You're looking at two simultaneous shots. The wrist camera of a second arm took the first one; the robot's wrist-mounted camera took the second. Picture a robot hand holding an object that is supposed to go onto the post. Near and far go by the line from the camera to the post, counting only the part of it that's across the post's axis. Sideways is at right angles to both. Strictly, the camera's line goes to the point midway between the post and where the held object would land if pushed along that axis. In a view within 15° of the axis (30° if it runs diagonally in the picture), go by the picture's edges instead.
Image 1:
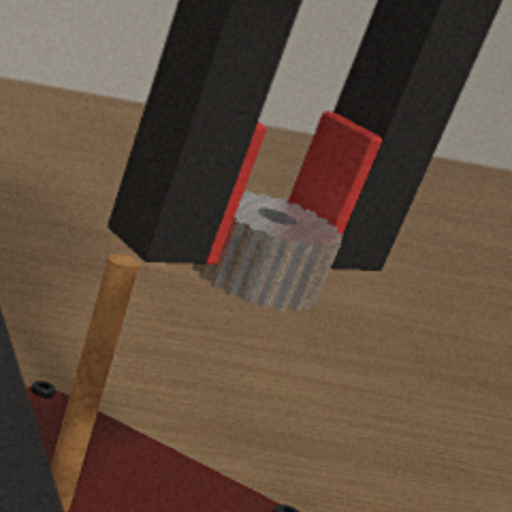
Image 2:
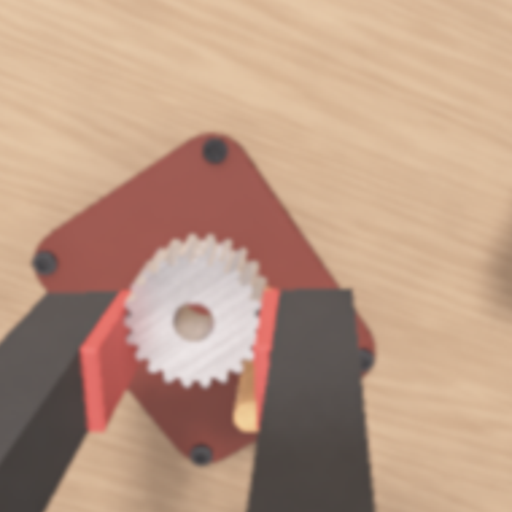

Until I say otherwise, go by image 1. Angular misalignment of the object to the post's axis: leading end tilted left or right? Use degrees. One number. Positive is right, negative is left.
-2.4
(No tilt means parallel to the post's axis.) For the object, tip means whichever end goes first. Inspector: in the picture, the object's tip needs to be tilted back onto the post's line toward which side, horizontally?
Right
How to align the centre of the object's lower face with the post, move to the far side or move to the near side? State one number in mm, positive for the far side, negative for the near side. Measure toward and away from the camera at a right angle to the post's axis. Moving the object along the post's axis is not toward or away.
20
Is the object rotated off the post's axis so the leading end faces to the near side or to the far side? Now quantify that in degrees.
1.8° to the far side
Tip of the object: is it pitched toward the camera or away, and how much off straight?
Away, 1.8°
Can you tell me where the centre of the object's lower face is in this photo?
[252, 279]
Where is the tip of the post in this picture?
[123, 260]
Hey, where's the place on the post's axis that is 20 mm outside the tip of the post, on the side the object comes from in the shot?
[149, 169]
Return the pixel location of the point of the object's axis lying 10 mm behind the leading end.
[271, 230]
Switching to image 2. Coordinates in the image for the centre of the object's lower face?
[204, 296]
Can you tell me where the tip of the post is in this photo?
[250, 417]
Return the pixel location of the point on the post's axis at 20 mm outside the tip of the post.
[243, 475]
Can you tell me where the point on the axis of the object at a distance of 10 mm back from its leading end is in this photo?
[195, 316]
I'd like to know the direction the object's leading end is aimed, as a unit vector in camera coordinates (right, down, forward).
[0.00, -0.28, 0.96]
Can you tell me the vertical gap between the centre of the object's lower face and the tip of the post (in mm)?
10
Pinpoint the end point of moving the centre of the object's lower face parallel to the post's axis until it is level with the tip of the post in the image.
[210, 275]
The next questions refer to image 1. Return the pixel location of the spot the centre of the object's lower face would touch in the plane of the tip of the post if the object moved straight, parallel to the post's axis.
[235, 330]
